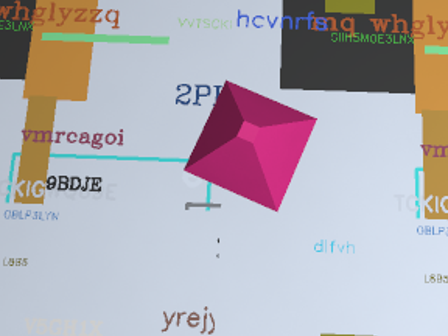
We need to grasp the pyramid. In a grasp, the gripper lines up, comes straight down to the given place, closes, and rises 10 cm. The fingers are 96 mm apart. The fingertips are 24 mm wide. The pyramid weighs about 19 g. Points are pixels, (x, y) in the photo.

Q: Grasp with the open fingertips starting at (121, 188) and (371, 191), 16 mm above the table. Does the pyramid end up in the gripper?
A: No.
